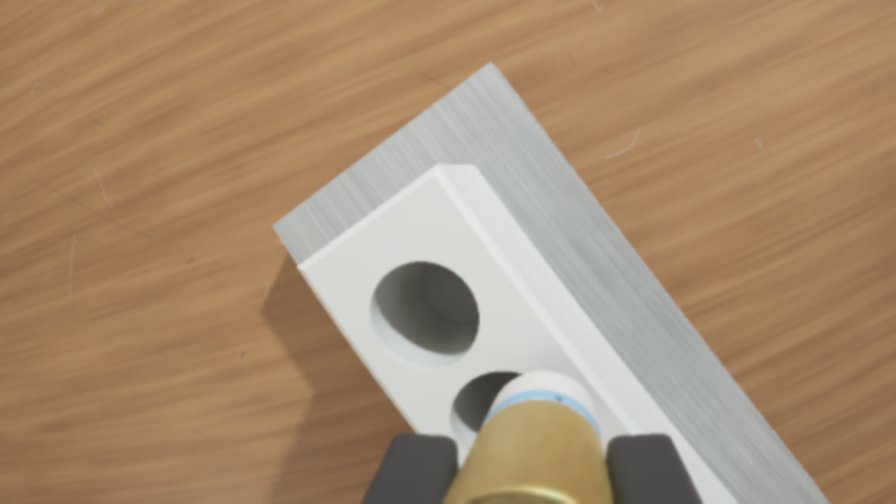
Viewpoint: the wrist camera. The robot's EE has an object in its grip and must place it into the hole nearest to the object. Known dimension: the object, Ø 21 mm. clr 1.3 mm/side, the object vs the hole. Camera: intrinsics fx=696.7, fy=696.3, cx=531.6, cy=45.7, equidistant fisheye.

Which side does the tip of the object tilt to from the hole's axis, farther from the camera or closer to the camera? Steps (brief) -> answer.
Tip at (543, 421)
30 mm back along its center line: (537, 466)
If it were straight, that would be at (530, 485)
The difference has a component of 19.8 px closer to the camera
At about 5.51 px/mm, that's 19.8 / 5.51 = 3.6 mm
Its back end leans asin(3.6 / 30) = 7° that way, so its tip points farther from the camera
Answer: Farther
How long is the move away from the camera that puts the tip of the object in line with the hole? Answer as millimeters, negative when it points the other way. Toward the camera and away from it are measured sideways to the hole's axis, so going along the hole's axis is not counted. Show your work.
Tip at (543, 421), hole at (505, 422)
Gap along the axis ≈ 7.2 mm
Pushed straight in, it lands at (546, 409)
Its miss has a component of 23.1 px closer to the camera
Scale that way ≈ 4.34 px/mm
Offset = 23.1 / 4.34 = 5.3 mm
Answer: 5.3
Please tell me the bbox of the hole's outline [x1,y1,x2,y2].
[449, 370, 562, 471]
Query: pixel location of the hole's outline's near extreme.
(519, 372)
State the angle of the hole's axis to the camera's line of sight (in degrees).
22
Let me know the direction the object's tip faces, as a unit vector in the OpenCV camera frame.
[0.05, 0.29, 0.96]
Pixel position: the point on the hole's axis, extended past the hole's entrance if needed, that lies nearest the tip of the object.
(500, 434)
